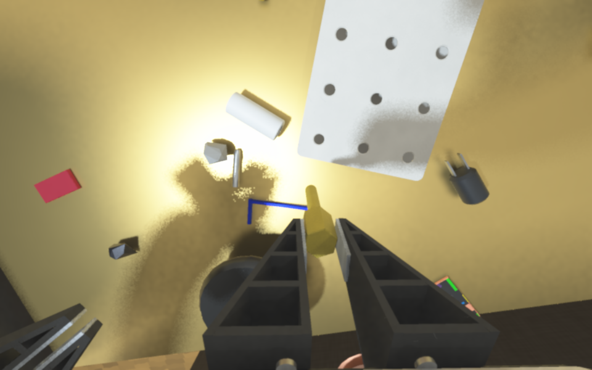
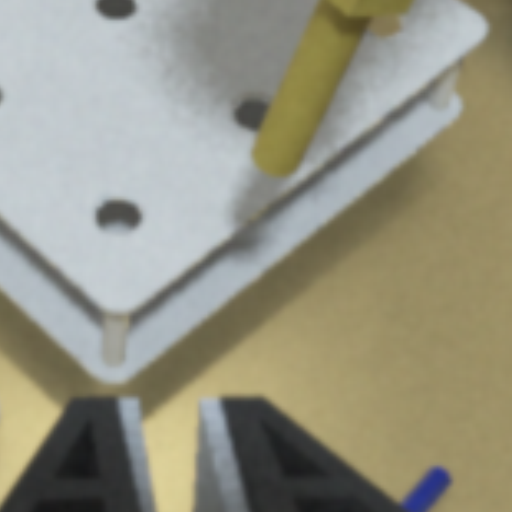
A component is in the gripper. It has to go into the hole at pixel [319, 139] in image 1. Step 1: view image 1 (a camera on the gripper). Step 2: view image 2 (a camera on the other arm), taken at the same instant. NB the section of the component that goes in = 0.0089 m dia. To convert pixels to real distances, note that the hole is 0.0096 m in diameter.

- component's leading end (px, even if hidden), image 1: (310, 189)
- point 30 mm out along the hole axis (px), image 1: (318, 143)
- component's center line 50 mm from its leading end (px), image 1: (317, 224)
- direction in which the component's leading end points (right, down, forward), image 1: [-0.02, -0.39, 0.92]
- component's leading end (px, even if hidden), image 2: (274, 159)
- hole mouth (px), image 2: (118, 213)
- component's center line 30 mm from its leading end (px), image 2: (330, 41)
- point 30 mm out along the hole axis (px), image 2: (125, 120)
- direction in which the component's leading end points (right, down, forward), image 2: [-0.18, 0.62, 0.77]
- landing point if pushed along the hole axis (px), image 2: (245, 309)
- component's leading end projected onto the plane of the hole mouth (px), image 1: (313, 174)
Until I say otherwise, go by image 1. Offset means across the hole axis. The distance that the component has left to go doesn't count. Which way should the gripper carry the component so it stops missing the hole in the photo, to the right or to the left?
It should carry it to the right.
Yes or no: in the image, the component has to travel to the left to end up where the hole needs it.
No
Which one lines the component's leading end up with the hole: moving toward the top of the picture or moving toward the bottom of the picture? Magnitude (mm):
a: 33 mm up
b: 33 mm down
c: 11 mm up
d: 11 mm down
a
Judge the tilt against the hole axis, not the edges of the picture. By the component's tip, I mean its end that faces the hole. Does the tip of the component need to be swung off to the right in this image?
Yes.
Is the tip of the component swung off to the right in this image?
No.
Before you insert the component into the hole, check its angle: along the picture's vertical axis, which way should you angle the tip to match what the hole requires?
Down
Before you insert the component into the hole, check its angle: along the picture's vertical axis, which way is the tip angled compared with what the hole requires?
Up
